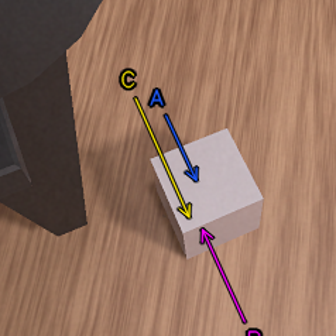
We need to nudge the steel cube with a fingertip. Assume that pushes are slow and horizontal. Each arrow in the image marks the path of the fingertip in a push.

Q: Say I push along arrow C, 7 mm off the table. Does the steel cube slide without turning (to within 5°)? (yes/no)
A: no

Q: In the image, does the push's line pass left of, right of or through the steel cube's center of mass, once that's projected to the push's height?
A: Left of it

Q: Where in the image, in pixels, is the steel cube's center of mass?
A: (206, 194)

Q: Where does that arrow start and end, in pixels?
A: From (135, 98) to (189, 216)
